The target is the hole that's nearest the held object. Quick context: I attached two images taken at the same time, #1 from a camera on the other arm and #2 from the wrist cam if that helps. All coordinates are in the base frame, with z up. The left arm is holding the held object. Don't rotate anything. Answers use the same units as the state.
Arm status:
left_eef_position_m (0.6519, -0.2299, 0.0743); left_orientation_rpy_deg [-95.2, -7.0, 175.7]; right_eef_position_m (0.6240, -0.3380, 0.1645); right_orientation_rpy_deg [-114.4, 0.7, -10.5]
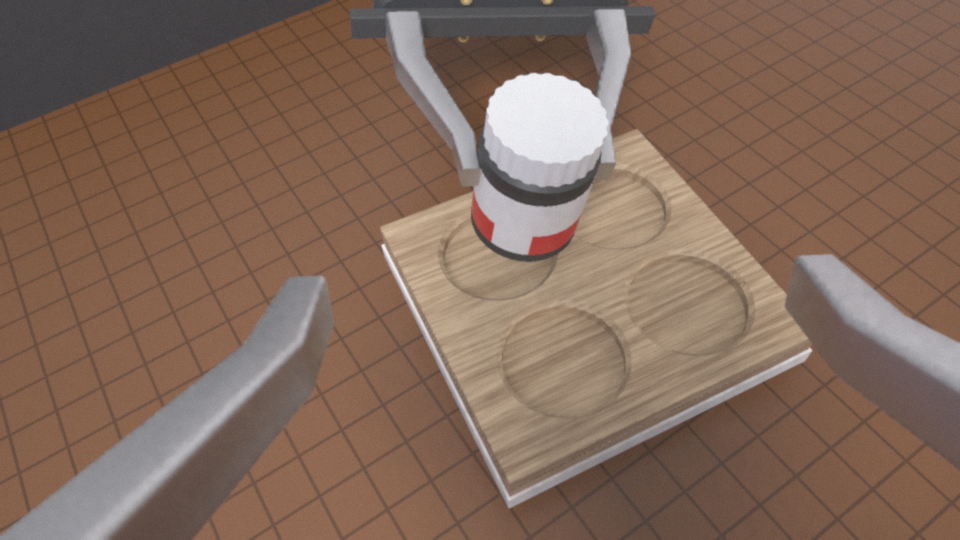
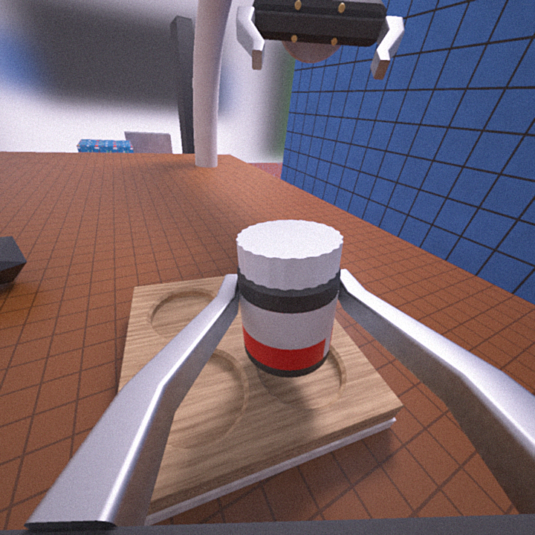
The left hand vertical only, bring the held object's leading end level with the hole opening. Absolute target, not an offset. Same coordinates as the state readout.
(0.6519, -0.2299, 0.0569)

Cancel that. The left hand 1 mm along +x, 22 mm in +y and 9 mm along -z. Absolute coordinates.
(0.6529, -0.2079, 0.0653)

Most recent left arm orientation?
[-95.2, -7.0, 175.7]
